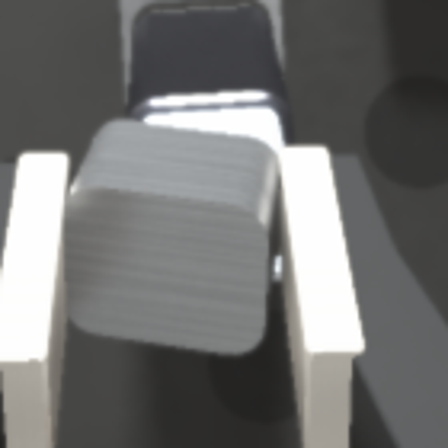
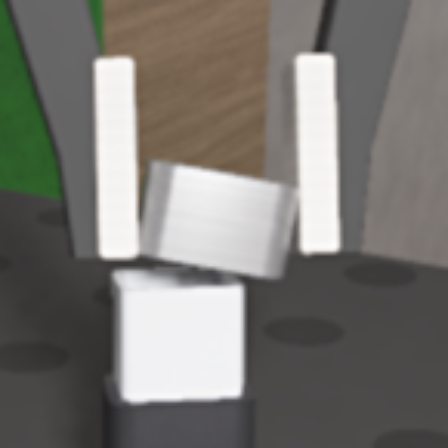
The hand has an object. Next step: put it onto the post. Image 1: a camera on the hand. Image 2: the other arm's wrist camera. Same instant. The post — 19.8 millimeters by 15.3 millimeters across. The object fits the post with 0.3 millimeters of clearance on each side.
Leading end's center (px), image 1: [186, 195]
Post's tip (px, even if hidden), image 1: [216, 227]
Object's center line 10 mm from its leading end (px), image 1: [170, 245]
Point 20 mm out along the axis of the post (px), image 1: [223, 317]
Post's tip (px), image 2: [176, 278]
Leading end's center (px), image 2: [205, 262]
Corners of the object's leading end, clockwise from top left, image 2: [129, 244], [270, 270], [286, 282], [134, 255]
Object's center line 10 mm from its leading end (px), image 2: [216, 202]
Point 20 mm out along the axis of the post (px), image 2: [176, 159]
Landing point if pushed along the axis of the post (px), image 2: [205, 287]
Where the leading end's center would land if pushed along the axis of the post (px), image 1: [185, 180]
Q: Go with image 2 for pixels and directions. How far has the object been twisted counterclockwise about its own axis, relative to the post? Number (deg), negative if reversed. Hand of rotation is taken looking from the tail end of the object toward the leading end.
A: -5
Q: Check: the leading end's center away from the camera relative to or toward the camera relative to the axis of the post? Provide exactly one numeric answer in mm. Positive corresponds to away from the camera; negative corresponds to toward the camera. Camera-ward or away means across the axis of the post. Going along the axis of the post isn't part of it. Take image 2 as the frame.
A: -6.0
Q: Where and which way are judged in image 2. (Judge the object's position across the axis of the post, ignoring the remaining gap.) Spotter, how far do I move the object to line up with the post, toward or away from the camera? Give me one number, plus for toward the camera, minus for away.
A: -6.0 mm
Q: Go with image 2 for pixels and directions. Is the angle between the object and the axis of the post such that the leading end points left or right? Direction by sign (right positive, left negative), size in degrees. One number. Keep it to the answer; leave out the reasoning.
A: -11
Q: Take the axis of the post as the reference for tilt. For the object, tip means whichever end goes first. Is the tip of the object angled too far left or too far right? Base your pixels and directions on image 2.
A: Too far left
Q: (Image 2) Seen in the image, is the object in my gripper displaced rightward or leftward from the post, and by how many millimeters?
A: Rightward, 4.6 mm
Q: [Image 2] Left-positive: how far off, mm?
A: -4.6 mm
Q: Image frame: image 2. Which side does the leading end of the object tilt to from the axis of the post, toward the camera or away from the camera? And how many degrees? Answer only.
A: 8° toward
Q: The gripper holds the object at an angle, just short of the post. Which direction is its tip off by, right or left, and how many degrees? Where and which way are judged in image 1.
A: Right, 12 degrees
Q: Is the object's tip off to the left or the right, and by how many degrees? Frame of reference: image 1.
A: The right, 12°
